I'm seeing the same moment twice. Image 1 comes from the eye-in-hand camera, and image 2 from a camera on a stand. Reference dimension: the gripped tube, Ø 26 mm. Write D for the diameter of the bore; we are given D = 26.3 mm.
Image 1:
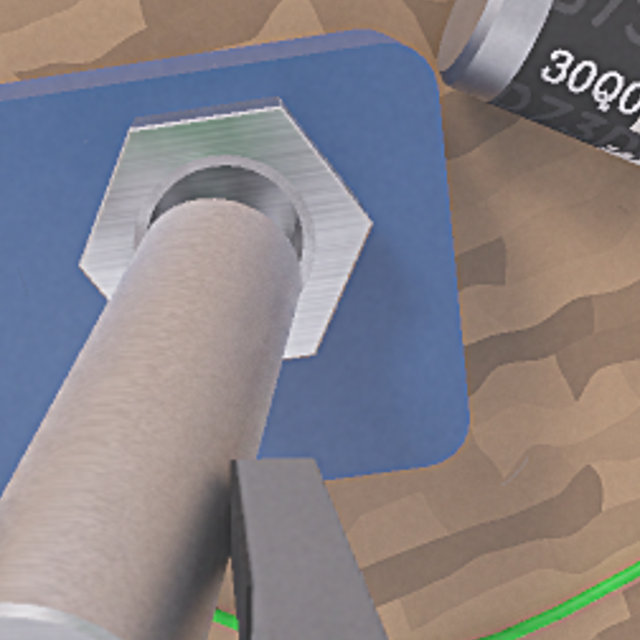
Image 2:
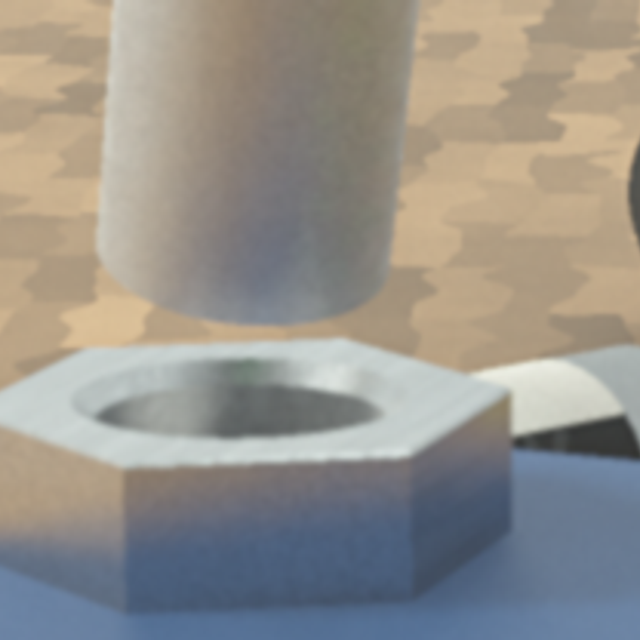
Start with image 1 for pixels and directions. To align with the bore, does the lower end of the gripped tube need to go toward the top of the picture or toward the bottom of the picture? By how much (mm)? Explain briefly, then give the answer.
Leading end at (218, 274), bore at (224, 246)
Gap along the axis ≈ 13.3 mm
Pushed straight in, it lands at (219, 253)
Its miss has a component of 7.4 px toward the bottom of the picture
Scale that way ≈ 5.84 px/mm
Offset = 7.4 / 5.84 = 1.3 mm
=> Up, 1.3 mm

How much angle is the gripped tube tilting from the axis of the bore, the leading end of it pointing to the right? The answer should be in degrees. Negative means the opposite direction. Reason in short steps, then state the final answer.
Leading end at (218, 274)
50 mm back along its center line: (138, 475)
If it were straight, that would be at (216, 392)
The difference has a component of 80.2 px to the left
At about 8.59 px/mm, that's 80.2 / 8.59 = 9.3 mm
Its tail end leans asin(9.3 / 50) = 11° that way, so its leading end points to the right
=> +11

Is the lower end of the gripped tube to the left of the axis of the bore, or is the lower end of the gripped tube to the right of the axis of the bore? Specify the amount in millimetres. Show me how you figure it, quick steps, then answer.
Leading end at (218, 274), bore at (224, 246)
Gap along the axis ≈ 13.3 mm
Pushed straight in, it lands at (219, 253)
Its miss has a component of 5.6 px to the left
Scale that way ≈ 6.02 px/mm
Offset = 5.6 / 6.02 = 0.9 mm
=> Left, 0.9 mm

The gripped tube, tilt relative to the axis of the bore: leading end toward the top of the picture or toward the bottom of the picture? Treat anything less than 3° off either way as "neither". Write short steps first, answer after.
Leading end at (218, 274)
50 mm back along its center line: (138, 475)
If it were straight, that would be at (216, 392)
The difference has a component of 91.2 px toward the bottom of the picture
At about 7.94 px/mm, that's 91.2 / 7.94 = 11.5 mm
Its tail end leans asin(11.5 / 50) = 13° that way, so its leading end points toward the top of the picture
=> Up

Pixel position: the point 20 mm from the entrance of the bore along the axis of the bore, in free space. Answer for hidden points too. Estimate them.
(224, 278)

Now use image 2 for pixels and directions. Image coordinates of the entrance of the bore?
(239, 397)

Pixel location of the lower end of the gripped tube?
(243, 253)

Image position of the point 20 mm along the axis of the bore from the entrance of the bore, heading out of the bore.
(236, 175)

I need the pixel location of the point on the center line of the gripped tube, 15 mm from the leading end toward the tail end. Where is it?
(257, 99)

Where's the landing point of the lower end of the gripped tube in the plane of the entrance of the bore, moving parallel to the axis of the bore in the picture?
(245, 400)

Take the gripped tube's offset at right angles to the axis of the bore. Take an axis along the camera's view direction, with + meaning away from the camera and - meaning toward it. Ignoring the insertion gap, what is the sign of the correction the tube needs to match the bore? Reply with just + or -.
+
